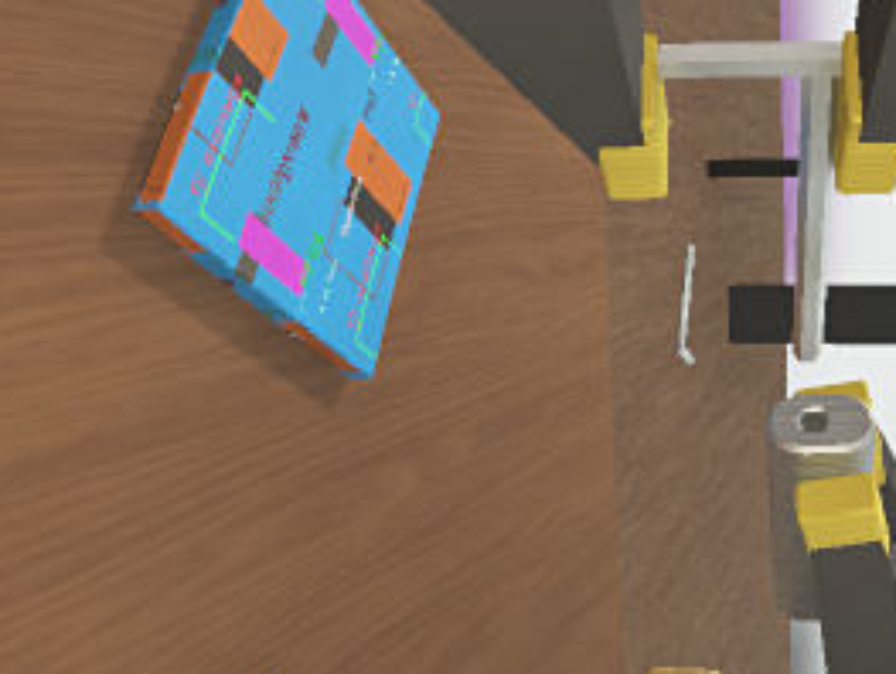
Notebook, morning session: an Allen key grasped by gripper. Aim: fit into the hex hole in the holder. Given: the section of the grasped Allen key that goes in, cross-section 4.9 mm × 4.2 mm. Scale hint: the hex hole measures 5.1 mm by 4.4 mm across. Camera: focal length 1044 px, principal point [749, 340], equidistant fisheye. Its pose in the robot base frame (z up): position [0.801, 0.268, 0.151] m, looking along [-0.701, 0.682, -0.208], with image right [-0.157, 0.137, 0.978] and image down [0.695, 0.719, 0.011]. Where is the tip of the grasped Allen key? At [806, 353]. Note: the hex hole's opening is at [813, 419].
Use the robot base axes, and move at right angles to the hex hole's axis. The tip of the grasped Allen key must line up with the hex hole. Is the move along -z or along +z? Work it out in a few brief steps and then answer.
Move right ≈ 1.1 mm, along [-0.12, 0.09, 0.99]
Move to the far side ≈ -8.9 mm, along [-0.99, -0.01, -0.12]
z: 1.1 × 0.99 + -8.9 × -0.12 = 2.2 mm
Final answer: +z
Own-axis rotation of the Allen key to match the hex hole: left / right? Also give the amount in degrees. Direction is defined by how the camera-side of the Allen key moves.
Hard to tell from this view: somewhere between 11 degrees left and 25 degrees right. I'd look again from closer, or from another side.
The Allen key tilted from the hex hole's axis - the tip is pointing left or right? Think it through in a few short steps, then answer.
Tip at [806, 353]
50 mm back along its center line: [819, 109]
If it were straight, that would be at [803, 90]
The difference has a component of 15.1 px right
At about 7.55 px/mm, that's 15.1 / 7.55 = 2.0 mm
Its tail end leans asin(2.0 / 50) = 2° that way, so its tip points left
Final answer: left
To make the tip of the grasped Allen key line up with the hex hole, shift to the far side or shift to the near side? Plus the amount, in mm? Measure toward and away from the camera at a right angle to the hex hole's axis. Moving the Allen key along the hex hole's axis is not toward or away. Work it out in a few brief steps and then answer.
Tip at [806, 353], hex hole at [813, 419]
Gap along the axis ≈ 6.4 mm
Pushed straight in, it lands at [806, 380]
Its miss has a component of 39.7 px to the far side
Scale that way ≈ 4.44 px/mm
Offset = 39.7 / 4.44 = 8.9 mm
Final answer: 8.9 mm to the near side
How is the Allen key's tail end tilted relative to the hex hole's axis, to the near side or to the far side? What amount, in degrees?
5 degrees to the near side
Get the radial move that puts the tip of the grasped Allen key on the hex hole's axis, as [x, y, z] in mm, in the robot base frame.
[8.7, 0.2, 2.2]
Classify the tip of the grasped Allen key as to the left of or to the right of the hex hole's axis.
left
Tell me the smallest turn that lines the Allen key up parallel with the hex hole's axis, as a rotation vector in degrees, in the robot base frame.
[3, 0, -5]
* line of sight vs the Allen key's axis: 40 degrees
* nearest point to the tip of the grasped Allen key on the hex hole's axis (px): [813, 393]
